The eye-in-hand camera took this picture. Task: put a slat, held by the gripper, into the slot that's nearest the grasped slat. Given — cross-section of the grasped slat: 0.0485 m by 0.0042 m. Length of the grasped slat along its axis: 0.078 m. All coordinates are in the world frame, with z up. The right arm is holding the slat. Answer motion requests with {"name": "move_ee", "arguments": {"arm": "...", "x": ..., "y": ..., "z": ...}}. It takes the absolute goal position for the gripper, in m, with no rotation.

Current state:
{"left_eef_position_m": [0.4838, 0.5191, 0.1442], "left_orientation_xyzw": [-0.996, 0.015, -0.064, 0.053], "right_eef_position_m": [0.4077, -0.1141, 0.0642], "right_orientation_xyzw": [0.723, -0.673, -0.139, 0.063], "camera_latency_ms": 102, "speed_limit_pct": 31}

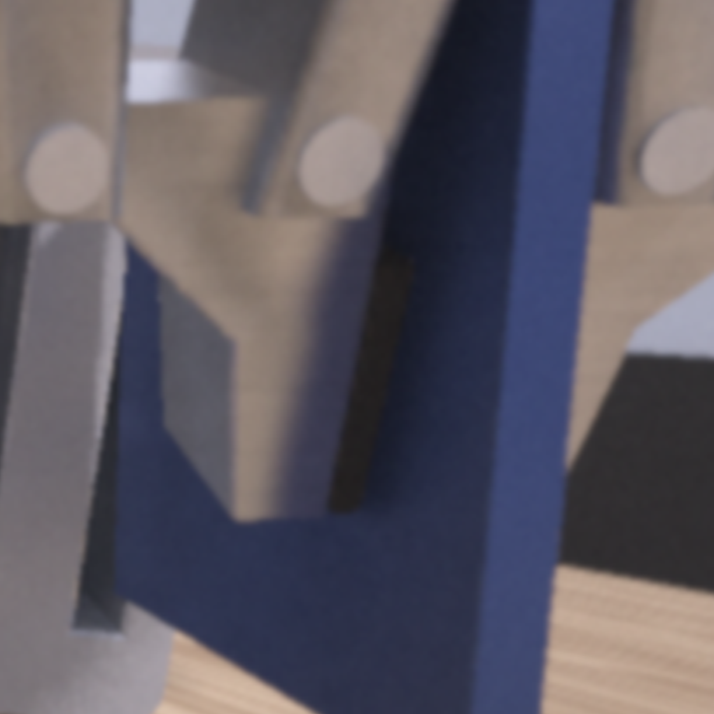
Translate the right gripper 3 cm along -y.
{"name": "move_ee", "arguments": {"arm": "right", "x": 0.4077, "y": -0.1441, "z": 0.0642}}

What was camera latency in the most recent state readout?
102 ms
